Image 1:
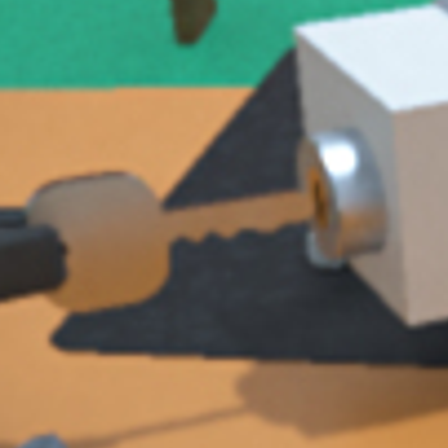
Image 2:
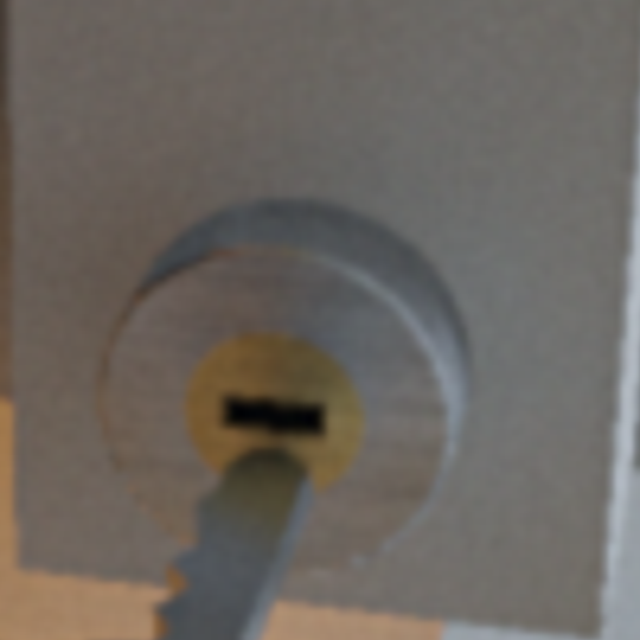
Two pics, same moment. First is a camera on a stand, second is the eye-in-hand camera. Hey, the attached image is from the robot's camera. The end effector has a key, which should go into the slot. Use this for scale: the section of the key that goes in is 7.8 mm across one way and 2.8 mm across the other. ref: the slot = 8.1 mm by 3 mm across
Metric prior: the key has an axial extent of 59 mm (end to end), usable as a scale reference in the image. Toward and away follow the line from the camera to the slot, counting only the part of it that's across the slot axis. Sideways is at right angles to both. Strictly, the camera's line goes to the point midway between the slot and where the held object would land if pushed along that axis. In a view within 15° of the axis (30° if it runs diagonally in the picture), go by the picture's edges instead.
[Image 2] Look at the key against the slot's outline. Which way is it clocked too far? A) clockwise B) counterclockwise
B
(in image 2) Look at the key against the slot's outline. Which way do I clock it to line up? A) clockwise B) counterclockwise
A
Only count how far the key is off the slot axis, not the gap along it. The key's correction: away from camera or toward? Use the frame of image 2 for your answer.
Toward the camera.
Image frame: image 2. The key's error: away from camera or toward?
Away from the camera.
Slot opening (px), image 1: (318, 198)
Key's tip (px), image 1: (312, 205)
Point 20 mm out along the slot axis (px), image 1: (226, 215)
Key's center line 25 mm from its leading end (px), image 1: (195, 224)
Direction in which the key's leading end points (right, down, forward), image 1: [0.90, -0.22, 0.39]
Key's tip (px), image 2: (267, 465)
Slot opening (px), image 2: (273, 416)
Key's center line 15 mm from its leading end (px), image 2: (229, 555)
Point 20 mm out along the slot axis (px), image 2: (219, 539)
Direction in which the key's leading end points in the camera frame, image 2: [0.20, -0.33, 0.92]
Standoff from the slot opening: 2.3 mm
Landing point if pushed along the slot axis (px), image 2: (273, 451)
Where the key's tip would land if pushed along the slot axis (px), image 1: (323, 203)
